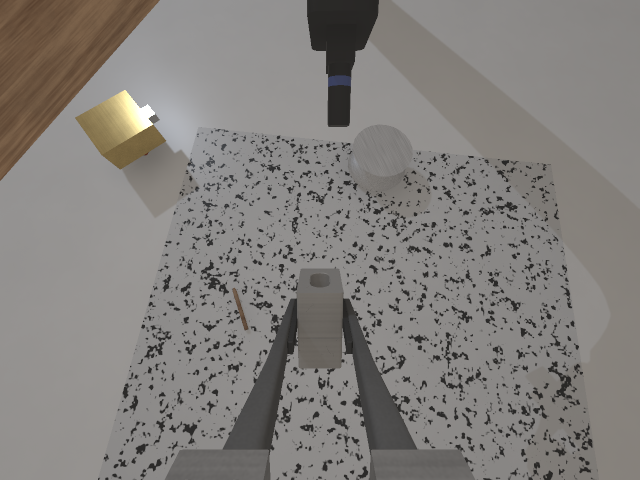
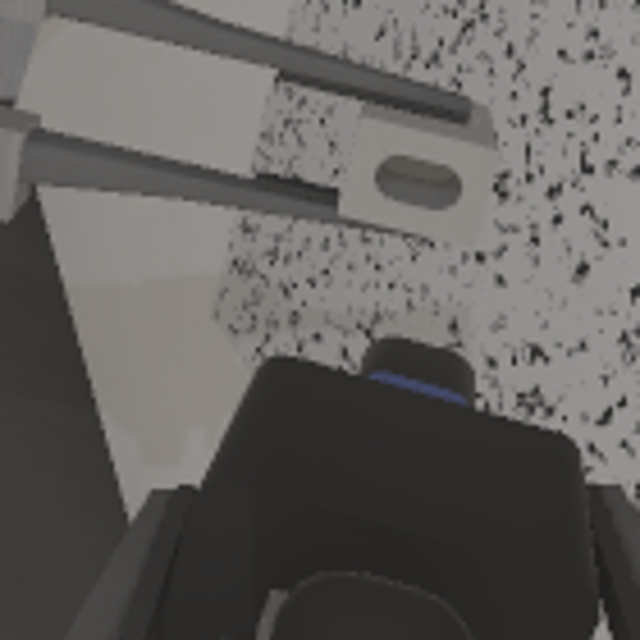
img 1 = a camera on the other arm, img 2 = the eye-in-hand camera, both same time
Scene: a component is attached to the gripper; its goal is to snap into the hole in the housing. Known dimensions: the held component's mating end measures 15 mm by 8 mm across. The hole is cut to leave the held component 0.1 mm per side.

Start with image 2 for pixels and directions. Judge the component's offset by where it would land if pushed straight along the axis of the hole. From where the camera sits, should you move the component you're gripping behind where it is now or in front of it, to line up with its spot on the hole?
In front
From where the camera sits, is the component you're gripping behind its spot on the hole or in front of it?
Behind
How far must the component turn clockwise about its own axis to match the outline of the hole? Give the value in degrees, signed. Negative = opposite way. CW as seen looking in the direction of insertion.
-1
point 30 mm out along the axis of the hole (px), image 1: [319, 210]
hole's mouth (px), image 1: [319, 279]
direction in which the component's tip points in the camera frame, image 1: [0.00, 0.94, 0.33]
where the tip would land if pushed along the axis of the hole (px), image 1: [335, 277]
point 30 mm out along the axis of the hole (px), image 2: [417, 238]
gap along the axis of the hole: 62 mm
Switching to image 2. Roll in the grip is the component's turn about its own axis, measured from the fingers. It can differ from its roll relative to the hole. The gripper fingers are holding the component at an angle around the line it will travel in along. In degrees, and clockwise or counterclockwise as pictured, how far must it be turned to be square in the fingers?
15 degrees, counterclockwise
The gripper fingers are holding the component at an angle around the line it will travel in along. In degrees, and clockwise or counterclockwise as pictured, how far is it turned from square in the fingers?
15 degrees, clockwise
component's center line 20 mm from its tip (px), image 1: [339, 64]
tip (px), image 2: [418, 370]
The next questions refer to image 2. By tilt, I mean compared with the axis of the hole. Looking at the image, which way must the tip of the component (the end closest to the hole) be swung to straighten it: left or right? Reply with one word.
left
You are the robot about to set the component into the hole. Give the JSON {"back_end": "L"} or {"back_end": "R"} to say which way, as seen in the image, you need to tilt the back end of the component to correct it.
{"back_end": "R"}
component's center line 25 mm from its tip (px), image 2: [403, 461]
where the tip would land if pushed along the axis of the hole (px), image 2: [421, 223]
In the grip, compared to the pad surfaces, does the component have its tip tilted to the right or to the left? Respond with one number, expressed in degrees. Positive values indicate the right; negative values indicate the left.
6
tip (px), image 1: [338, 126]
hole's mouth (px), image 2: [418, 183]
